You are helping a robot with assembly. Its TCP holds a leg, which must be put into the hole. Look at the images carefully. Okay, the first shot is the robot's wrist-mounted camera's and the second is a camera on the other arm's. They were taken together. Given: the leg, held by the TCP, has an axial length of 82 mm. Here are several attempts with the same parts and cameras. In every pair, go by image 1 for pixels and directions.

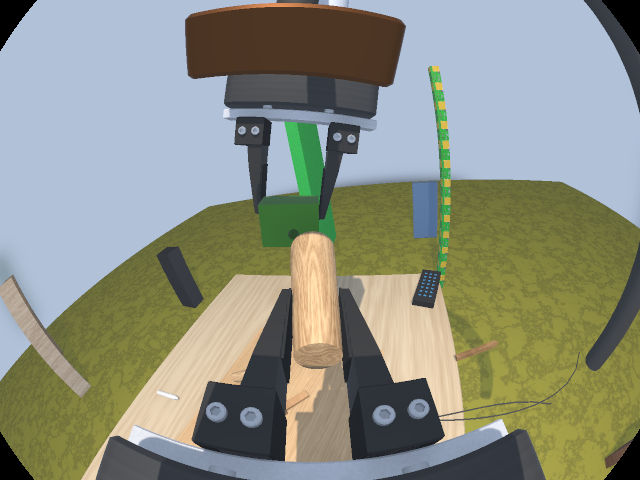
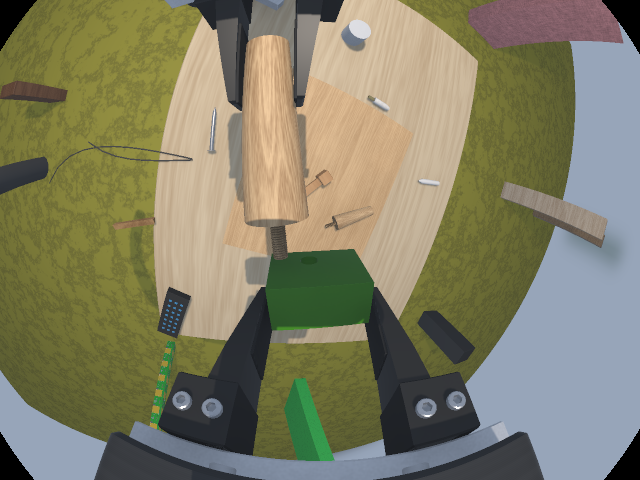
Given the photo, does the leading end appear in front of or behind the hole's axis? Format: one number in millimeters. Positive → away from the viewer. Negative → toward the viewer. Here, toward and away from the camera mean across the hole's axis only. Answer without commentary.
0
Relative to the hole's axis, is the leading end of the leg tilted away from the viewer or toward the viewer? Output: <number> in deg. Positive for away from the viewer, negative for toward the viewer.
-1
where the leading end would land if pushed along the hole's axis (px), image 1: (311, 236)
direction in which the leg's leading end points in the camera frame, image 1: [-0.05, -0.47, 0.88]

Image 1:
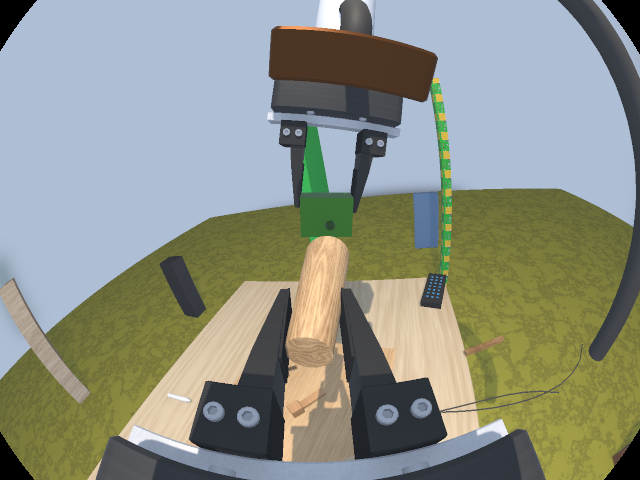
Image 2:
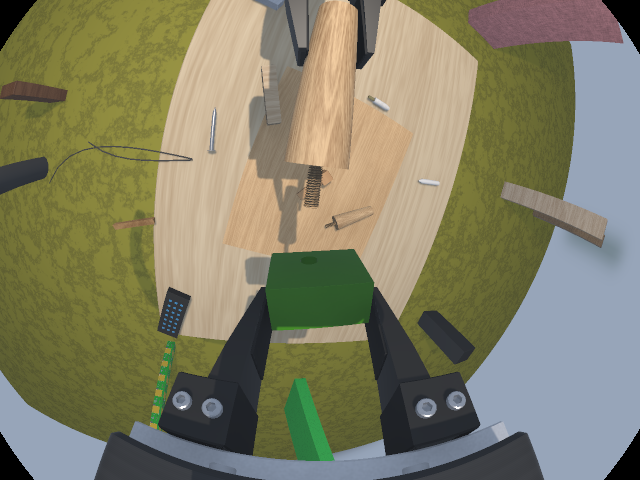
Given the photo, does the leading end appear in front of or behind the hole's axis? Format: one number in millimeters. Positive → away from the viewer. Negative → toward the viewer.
4
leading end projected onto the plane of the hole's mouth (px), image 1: (327, 231)
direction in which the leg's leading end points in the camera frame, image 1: [0.12, -0.41, 0.91]

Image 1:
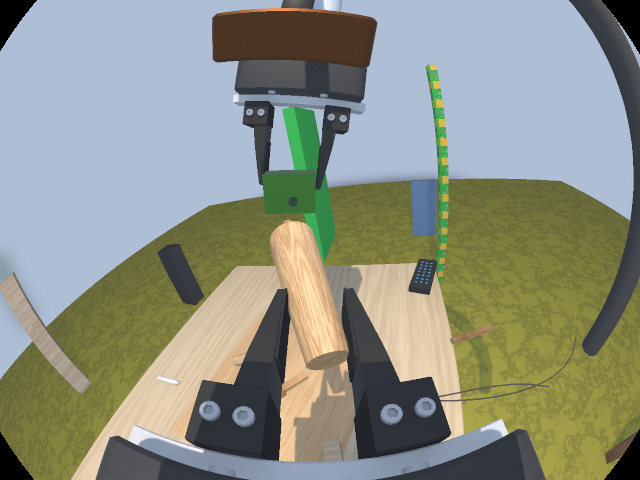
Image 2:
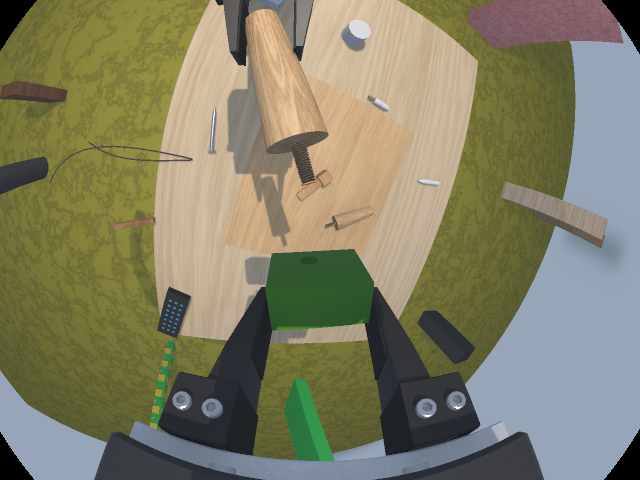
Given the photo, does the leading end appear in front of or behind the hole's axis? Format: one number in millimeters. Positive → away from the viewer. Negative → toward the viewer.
4
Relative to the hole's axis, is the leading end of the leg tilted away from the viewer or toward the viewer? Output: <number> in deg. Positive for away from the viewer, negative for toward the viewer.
-7
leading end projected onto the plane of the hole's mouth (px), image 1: (291, 207)
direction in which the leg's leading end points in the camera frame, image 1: [-0.26, -0.61, 0.75]

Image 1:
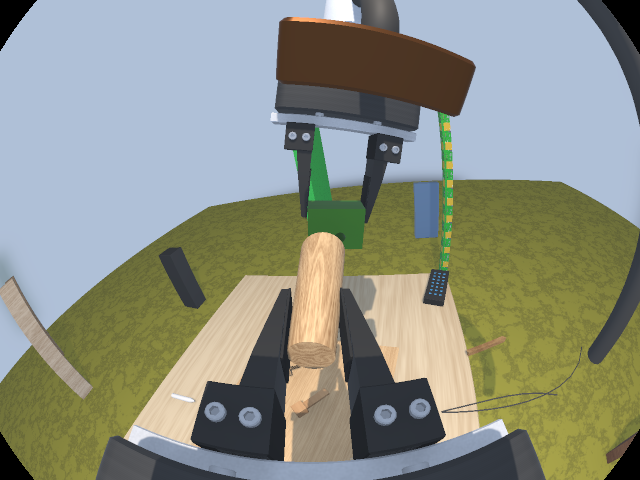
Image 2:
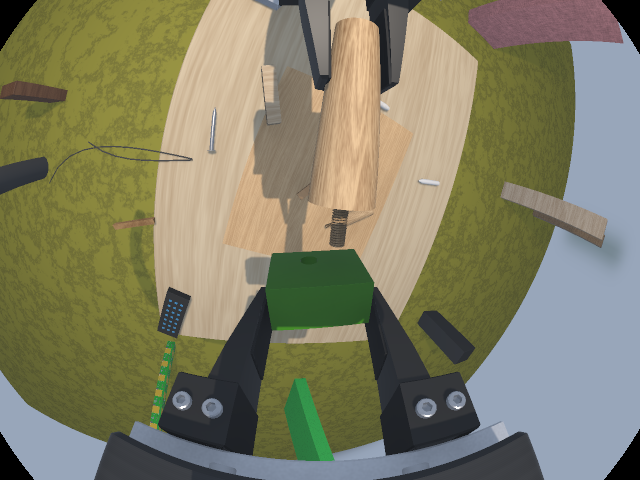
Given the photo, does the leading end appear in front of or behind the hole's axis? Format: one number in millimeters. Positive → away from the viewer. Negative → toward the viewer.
-5
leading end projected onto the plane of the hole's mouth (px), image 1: (323, 233)
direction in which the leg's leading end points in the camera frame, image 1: [0.07, -0.46, 0.89]
